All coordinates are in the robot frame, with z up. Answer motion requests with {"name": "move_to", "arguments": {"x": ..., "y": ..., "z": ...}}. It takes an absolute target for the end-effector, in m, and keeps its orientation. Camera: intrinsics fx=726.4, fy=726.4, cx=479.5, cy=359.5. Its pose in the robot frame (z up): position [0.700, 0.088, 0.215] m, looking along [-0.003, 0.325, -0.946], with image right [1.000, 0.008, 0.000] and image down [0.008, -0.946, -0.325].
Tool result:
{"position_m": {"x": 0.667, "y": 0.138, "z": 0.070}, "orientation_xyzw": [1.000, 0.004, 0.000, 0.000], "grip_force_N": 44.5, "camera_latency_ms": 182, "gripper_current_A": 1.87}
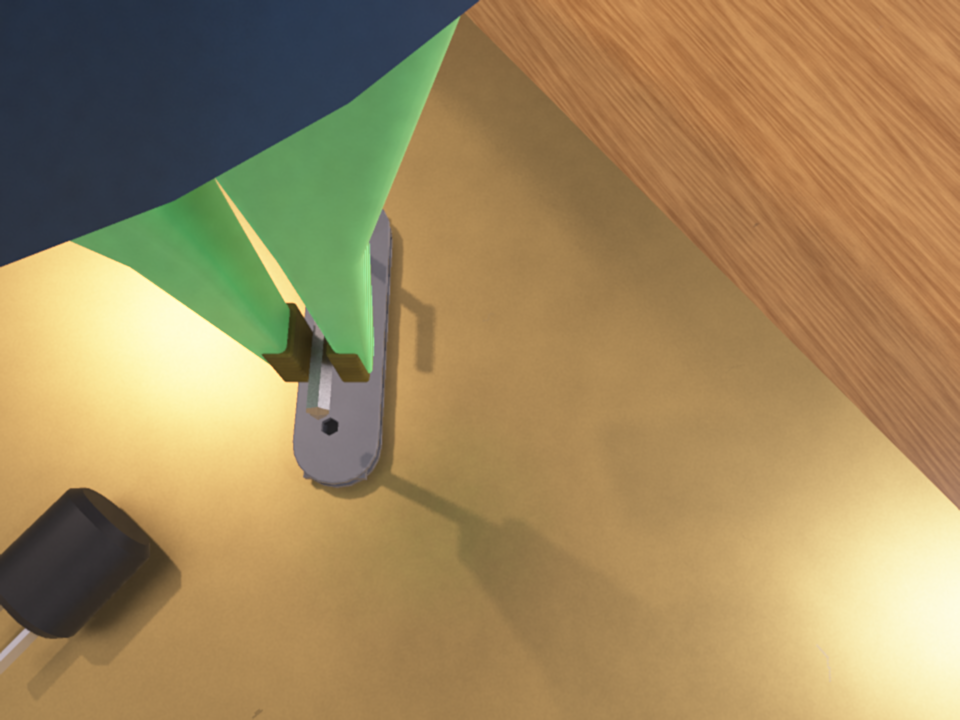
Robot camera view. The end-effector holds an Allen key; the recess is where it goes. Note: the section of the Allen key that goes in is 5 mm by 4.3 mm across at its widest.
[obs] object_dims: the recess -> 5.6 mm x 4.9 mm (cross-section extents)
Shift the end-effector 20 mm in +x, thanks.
{"name": "move_to", "arguments": {"x": 0.687, "y": 0.138, "z": 0.070}}

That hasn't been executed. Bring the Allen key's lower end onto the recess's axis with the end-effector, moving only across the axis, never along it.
{"name": "move_to", "arguments": {"x": 0.666, "y": 0.139, "z": 0.070}}
